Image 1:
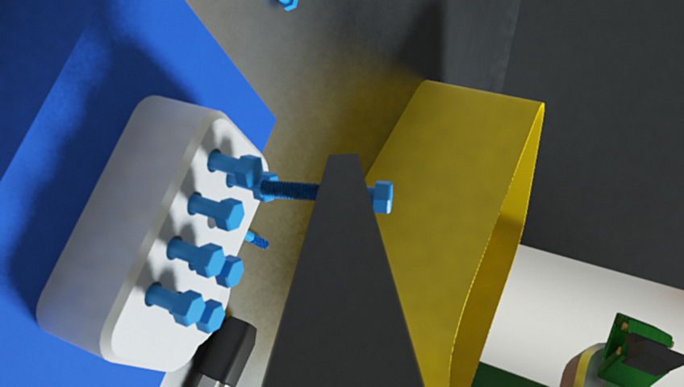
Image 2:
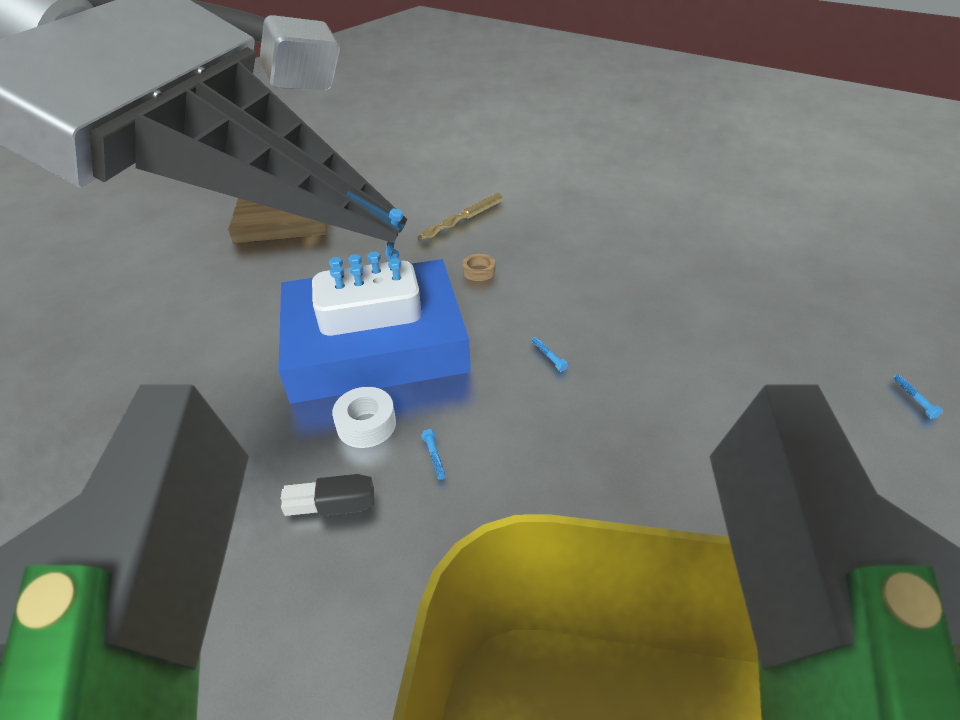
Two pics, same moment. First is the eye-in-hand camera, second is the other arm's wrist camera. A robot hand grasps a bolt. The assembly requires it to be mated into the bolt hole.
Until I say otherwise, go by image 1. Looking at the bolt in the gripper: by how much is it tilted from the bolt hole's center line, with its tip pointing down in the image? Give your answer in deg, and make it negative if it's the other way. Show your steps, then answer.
Tip at (261, 188)
20 mm back along its center line: (352, 194)
If it were straight, that would be at (344, 212)
The difference has a component of 20.4 px up in the image
At about 4.8 px/mm, that's 20.4 / 4.8 = 4.2 mm
Its tail end leans asin(4.2 / 20) = 12° that way, so its tip points down in the image
=> 12
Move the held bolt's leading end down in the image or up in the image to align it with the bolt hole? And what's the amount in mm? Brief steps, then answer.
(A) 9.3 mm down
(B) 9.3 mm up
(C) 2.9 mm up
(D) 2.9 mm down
Tip at (261, 188), bolt hole at (214, 217)
Gap along the axis ≈ 11.7 mm
Pushed straight in, it lands at (216, 175)
Its miss has a component of 41.0 px up in the image
Scale that way ≈ 4.43 px/mm
Offset = 41.0 / 4.43 = 9.3 mm
=> A
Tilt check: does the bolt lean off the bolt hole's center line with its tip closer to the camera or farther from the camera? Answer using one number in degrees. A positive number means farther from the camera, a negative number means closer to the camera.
-11
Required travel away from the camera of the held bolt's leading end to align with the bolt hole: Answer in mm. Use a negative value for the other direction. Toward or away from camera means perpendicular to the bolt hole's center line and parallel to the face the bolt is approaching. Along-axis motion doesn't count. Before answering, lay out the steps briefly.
Image 1: tip at (261, 188), bolt hole at (214, 217)
Image 2: tip at (388, 254), bolt hole at (377, 280)
Let g be the gap along the axis, d the offset away from image 1's camera, and s the offset downward in image 1
s ≈ -9.2 mm
In image 1 it looks 7.5 mm out along the axis: 0.85 g + 0.52 d + 0.02 s = 7.5
In image 2 it looks 13.1 mm out along the axis: 0.82 g - 0.56 d - 0.12 s = 13.1
Solving: g = 11.7 mm, d = -4.3 mm
=> 4.3
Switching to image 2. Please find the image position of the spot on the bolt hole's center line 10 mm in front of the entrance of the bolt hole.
(375, 265)
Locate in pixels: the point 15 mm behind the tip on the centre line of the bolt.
(392, 232)
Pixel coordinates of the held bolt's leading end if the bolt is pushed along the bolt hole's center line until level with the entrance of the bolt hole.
(391, 272)
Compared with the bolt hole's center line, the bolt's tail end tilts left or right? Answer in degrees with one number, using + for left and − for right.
-14
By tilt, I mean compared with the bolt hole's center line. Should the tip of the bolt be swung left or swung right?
It should be swung right.
